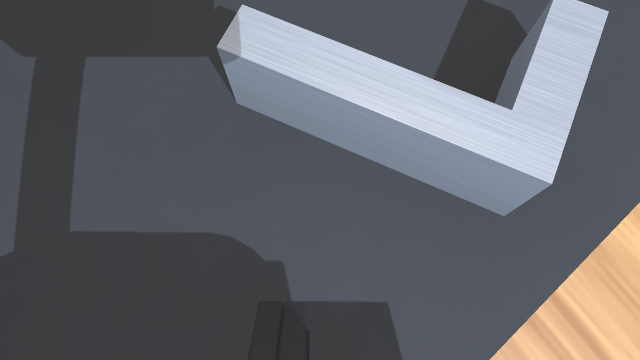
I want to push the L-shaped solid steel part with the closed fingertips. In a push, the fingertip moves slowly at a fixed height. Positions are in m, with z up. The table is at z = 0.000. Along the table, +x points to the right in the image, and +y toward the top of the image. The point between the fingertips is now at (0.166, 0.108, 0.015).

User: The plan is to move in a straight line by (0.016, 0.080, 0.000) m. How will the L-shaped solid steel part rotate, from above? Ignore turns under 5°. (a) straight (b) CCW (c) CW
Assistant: c

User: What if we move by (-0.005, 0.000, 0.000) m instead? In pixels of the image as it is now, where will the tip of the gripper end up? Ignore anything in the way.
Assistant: (266, 323)

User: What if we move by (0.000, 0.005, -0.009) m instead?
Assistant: (287, 305)

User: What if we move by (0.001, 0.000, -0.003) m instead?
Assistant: (288, 323)
